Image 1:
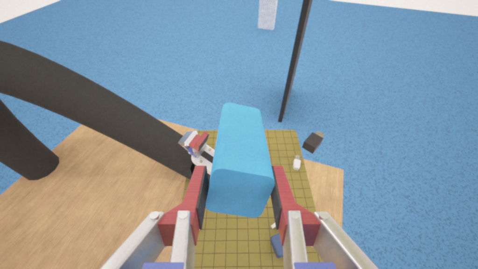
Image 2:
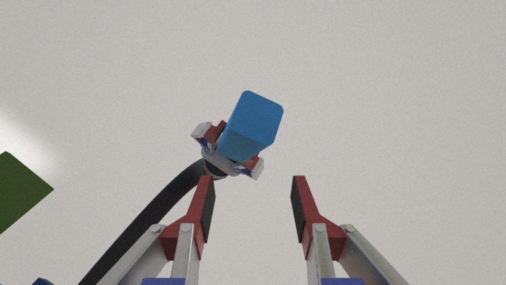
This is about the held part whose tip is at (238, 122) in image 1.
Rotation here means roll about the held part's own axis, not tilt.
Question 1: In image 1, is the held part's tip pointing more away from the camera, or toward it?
Away
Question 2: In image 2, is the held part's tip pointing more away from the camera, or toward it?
Toward
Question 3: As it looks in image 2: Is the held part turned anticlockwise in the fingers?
Yes
